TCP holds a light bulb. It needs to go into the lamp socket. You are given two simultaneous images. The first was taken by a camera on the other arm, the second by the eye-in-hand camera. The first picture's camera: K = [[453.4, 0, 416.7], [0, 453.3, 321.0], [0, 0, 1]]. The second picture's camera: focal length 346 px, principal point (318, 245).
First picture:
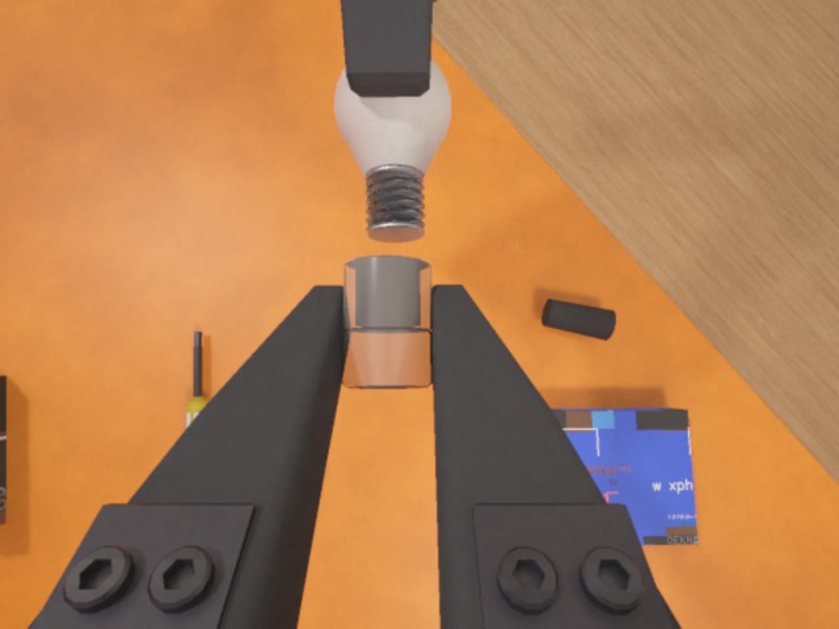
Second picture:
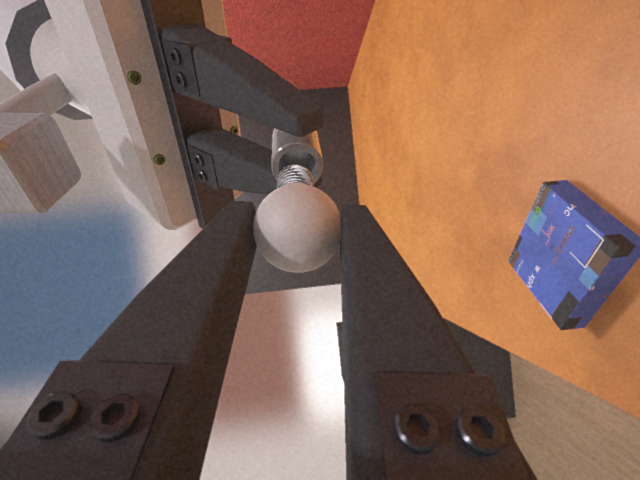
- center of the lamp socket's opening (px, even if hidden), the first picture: (388, 265)
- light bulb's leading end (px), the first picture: (395, 235)
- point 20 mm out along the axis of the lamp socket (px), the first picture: (388, 168)
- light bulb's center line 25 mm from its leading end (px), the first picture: (393, 115)
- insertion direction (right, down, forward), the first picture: [0.00, 1.00, -0.10]
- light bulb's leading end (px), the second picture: (294, 180)
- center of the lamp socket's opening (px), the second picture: (297, 167)
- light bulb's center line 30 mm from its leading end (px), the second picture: (298, 237)
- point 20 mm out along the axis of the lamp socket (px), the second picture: (300, 200)
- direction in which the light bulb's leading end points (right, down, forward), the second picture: [-0.08, -0.63, 0.77]
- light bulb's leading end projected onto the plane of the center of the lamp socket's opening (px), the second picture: (294, 171)
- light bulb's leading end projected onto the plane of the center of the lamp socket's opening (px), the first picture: (395, 263)
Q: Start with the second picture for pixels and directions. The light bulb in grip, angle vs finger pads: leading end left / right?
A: left
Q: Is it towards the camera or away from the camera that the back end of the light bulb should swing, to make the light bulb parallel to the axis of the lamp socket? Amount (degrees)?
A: away, 1 degree
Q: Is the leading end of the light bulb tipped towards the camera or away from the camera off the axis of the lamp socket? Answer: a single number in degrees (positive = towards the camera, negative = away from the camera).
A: -1
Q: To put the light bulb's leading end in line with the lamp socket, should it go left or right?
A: right
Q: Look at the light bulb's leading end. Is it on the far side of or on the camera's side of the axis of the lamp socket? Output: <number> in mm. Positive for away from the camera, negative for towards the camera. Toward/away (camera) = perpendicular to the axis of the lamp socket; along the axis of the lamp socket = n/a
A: 1.6
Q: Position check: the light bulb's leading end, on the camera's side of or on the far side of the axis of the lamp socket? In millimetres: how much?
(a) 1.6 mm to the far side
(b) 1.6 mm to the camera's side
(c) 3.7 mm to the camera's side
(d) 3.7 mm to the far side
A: a
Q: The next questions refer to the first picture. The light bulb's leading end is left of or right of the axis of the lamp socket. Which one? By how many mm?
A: right, 1.5 mm
